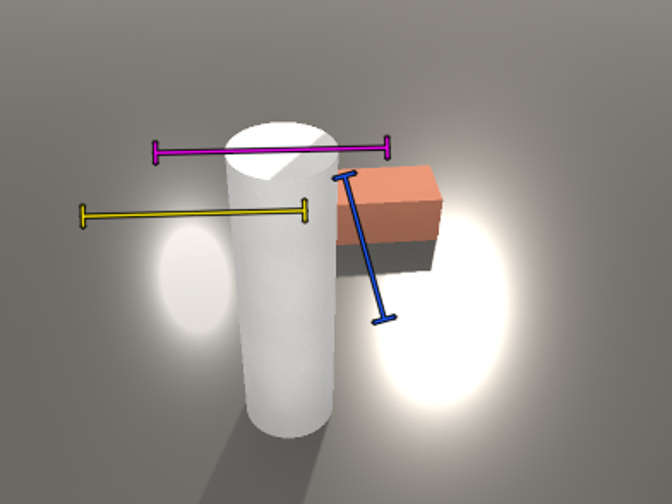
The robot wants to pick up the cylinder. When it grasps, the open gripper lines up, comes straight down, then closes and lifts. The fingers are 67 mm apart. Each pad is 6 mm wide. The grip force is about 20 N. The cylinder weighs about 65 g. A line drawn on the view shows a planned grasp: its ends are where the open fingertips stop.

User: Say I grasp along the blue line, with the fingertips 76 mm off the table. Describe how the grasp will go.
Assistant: A finger catches its edge, and pushes it aside.
